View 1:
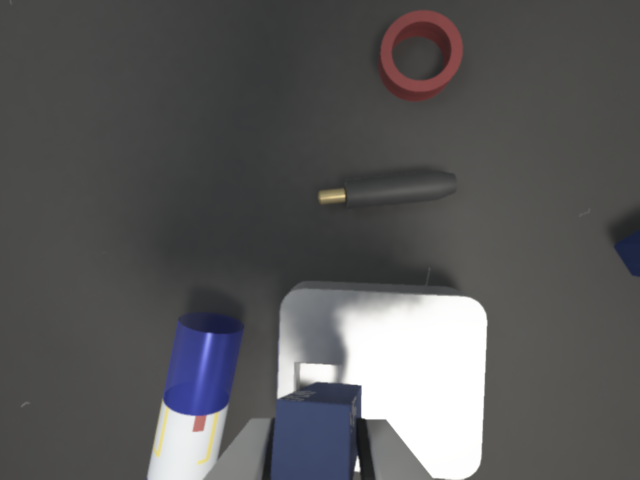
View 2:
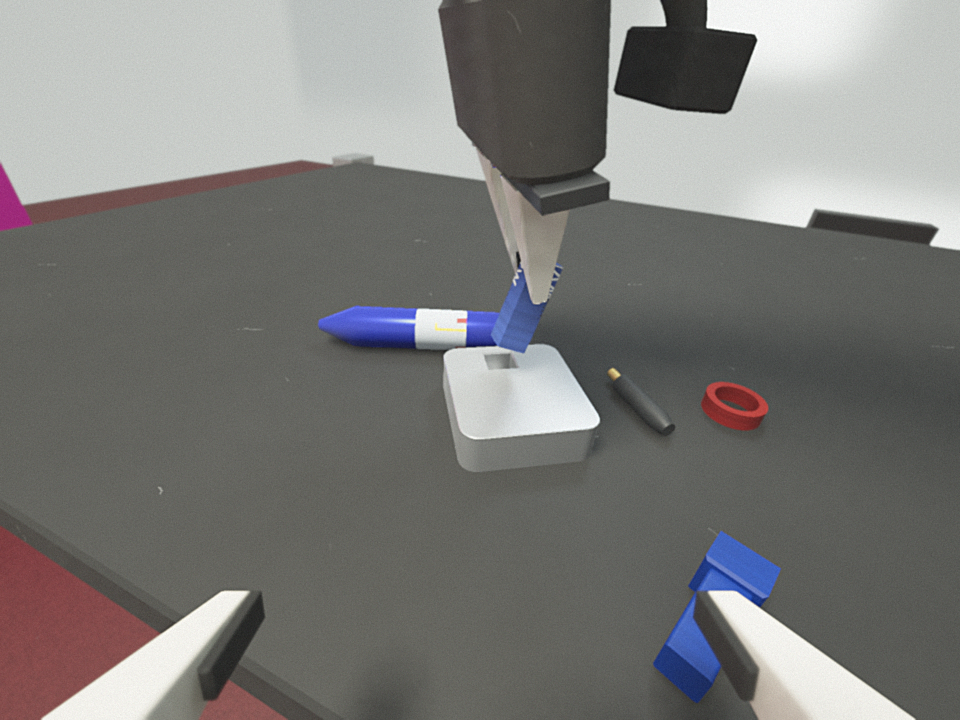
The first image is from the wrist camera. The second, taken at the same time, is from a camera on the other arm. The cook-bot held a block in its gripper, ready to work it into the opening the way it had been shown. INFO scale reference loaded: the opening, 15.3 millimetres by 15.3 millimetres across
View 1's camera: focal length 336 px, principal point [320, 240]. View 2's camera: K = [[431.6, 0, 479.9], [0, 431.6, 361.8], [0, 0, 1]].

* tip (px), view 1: [338, 408]
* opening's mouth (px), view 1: [317, 386]
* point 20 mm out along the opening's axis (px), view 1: [311, 417]
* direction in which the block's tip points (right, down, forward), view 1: [0.17, 0.32, 0.93]
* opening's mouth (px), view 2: [500, 360]
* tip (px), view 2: [507, 344]
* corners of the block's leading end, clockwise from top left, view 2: [490, 335], [515, 341], [524, 354], [498, 347]
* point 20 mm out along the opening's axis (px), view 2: [503, 327]
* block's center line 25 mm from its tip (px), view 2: [526, 298]
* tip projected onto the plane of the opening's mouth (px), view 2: [504, 368]
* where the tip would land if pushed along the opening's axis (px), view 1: [339, 386]
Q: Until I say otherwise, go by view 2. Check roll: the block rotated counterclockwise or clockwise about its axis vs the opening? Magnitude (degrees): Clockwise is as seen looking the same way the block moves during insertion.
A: counterclockwise, 1°
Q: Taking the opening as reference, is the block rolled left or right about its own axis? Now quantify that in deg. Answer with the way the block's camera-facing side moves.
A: right, 1°
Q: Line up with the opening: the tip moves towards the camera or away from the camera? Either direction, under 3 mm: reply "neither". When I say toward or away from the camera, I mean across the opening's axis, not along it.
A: away
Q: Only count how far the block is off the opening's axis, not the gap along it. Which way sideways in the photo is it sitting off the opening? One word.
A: right
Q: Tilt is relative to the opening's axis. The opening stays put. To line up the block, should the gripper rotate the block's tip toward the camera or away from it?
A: Rotate the tip 12° away from the camera.
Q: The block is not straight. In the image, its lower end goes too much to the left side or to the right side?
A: left
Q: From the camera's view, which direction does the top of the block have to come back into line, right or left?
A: Left
